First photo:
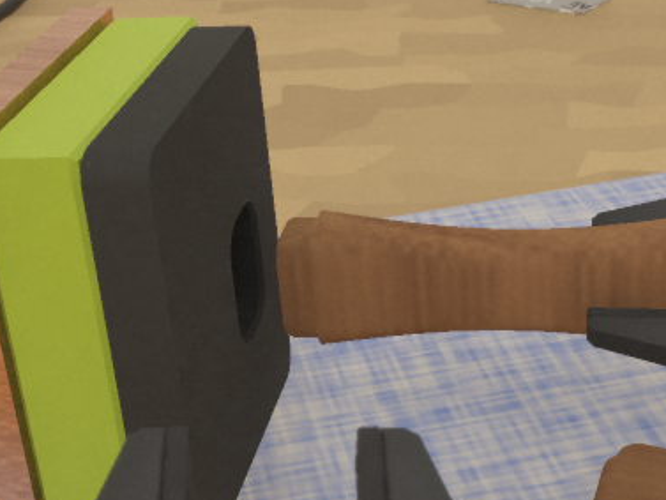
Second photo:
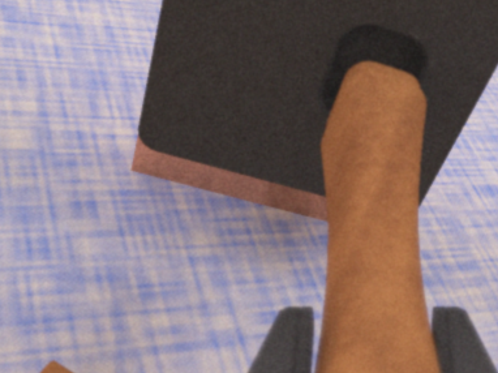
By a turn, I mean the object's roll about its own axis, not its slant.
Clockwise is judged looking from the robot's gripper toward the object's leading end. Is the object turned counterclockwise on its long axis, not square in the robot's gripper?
no

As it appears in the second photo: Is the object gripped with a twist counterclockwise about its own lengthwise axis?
no

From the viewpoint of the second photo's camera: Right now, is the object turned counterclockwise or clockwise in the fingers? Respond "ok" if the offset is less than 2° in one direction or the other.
clockwise

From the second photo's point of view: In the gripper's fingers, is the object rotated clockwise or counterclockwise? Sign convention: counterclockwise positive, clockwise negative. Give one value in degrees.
-20
